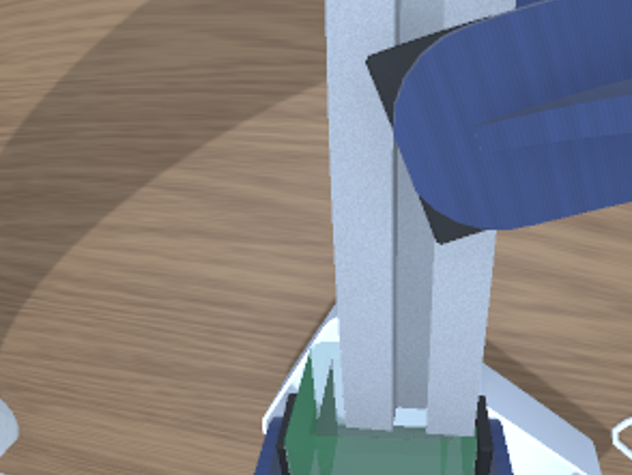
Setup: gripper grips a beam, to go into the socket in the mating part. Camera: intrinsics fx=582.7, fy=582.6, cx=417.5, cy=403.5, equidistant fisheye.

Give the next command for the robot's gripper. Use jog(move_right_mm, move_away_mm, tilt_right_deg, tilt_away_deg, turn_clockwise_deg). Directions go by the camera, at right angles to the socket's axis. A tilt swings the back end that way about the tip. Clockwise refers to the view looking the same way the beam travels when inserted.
jog(-5.0, 0.1, 0, 1, -4)
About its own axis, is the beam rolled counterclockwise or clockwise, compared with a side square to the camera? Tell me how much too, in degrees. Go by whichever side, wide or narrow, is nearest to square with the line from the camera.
clockwise, 3.9°
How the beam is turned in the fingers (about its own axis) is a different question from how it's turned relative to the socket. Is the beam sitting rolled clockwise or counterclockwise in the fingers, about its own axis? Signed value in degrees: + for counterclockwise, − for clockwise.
-8.5
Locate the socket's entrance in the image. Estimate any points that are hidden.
(384, 392)
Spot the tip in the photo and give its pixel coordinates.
(414, 391)
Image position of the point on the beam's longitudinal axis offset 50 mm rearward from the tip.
(423, 83)
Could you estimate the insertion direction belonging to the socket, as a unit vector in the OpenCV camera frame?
[-0.03, 0.77, 0.64]
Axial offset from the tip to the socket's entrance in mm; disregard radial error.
0.3 mm
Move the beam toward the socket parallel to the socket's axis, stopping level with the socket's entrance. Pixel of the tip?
(414, 392)
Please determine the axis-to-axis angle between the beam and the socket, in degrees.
0.8°
